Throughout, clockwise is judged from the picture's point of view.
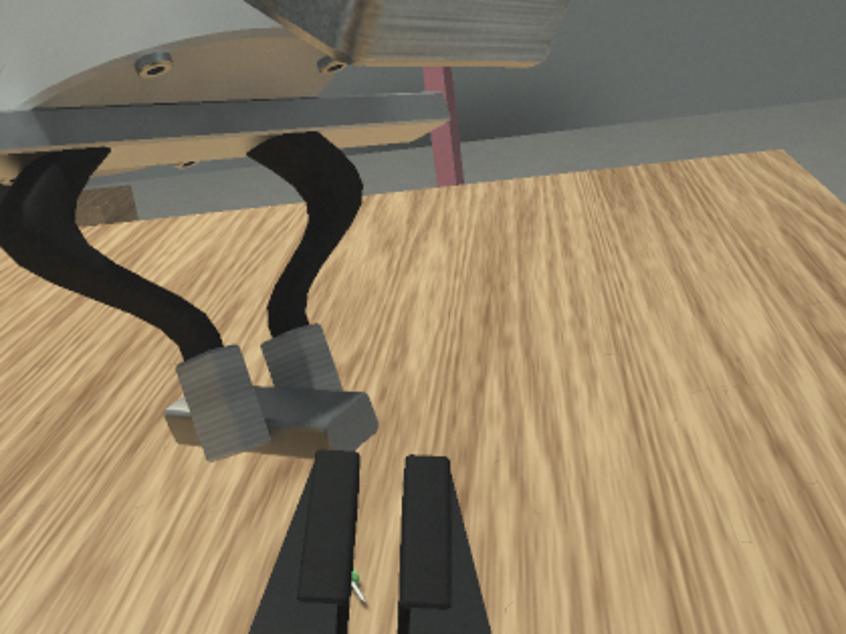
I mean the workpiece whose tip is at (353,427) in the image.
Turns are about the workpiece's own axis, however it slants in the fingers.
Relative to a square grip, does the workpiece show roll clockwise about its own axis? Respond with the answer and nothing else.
no
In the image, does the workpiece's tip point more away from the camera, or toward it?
toward
